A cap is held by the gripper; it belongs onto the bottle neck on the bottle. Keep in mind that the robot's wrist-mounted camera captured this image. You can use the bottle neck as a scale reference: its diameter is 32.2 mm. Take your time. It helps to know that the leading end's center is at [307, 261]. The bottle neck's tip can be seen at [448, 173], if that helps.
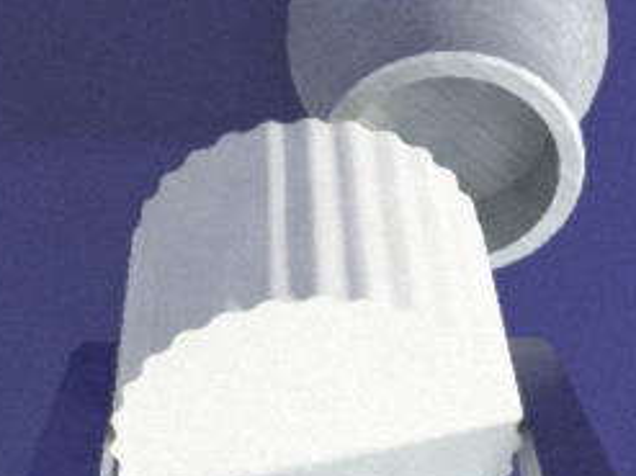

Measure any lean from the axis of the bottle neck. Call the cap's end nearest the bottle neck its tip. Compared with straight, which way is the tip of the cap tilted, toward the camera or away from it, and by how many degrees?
Toward the camera, 5°
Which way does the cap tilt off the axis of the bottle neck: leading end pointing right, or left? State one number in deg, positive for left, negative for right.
7
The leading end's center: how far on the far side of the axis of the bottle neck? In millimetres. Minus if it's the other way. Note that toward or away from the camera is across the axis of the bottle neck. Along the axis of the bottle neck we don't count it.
4.2
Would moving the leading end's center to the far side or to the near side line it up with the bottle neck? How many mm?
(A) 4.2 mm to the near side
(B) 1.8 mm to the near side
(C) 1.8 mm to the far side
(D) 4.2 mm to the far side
A
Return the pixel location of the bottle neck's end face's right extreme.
[578, 180]
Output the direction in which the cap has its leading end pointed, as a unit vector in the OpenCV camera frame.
[-0.02, -0.63, 0.78]
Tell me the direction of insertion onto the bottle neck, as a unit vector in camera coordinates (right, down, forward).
[0.09, -0.56, 0.82]
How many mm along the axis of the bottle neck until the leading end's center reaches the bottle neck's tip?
13.6 mm
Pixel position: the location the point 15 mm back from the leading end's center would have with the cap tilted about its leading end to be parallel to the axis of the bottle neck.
[295, 347]
